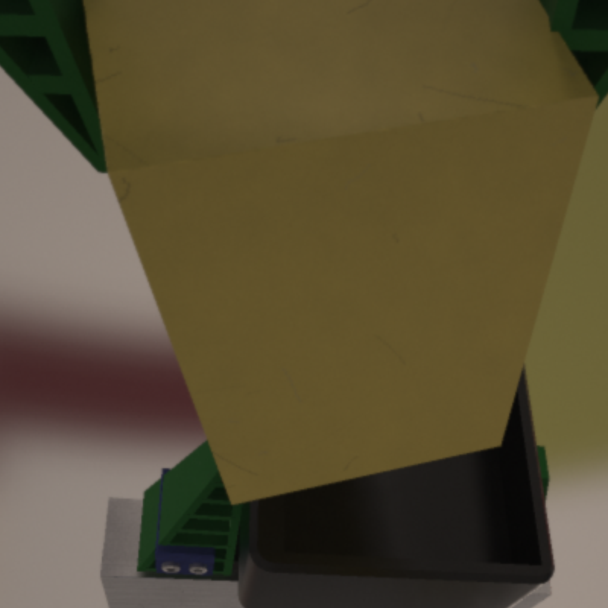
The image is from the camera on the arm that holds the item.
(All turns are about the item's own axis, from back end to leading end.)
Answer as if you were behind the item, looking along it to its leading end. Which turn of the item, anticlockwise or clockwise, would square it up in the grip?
Clockwise
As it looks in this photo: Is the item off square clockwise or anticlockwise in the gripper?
Anticlockwise
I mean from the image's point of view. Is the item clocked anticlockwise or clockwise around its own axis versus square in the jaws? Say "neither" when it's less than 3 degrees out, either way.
Anticlockwise
